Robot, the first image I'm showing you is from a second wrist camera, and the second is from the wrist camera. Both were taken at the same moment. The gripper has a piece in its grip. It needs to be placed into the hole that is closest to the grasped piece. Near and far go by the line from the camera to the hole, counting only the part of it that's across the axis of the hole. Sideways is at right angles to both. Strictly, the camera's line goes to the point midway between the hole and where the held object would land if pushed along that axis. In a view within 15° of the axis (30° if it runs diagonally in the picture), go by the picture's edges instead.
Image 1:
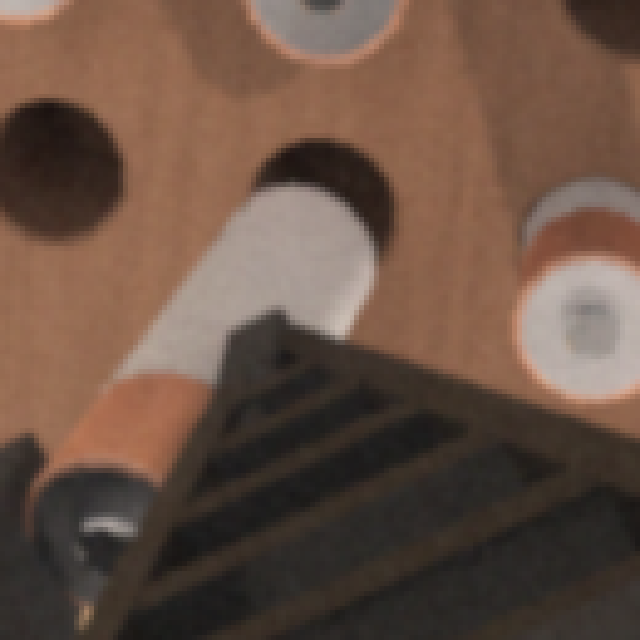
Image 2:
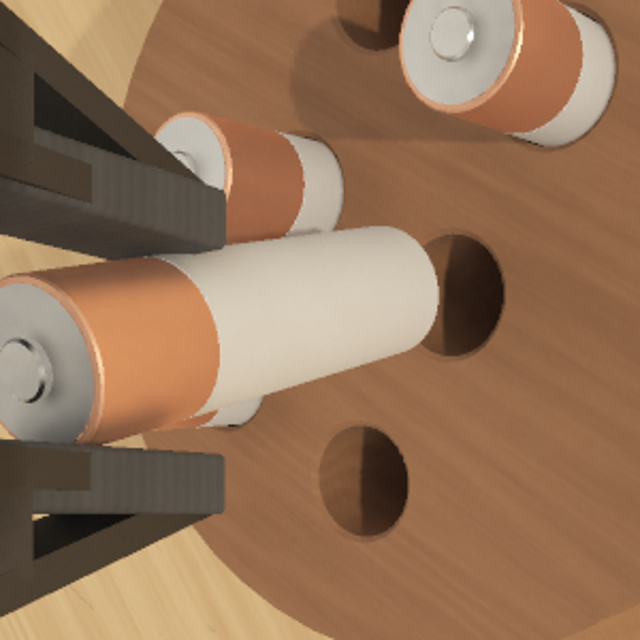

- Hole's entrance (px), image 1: (320, 211)
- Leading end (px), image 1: (301, 254)
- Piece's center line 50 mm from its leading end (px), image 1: (113, 543)
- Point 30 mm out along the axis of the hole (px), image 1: (272, 321)
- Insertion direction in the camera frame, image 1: [0.20, -0.36, 0.91]
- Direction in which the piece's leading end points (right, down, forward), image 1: [0.32, -0.45, 0.83]
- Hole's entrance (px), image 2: (448, 295)
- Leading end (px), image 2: (385, 290)
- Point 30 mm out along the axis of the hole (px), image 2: (287, 282)
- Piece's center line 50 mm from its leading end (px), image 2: (32, 368)
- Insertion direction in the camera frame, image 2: [0.55, -0.12, 0.83]
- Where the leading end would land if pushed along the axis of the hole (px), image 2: (447, 295)
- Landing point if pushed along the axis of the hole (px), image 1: (319, 210)
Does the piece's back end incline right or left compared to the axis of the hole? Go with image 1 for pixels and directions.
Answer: Left
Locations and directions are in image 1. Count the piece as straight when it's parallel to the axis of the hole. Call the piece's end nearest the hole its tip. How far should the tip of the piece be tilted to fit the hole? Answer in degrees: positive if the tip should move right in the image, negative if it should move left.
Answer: -5°
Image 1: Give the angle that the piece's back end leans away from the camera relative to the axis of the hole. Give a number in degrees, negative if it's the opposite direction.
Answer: 8
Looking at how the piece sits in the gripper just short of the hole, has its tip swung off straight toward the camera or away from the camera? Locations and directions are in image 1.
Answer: Its tip has swung 8° toward the camera.
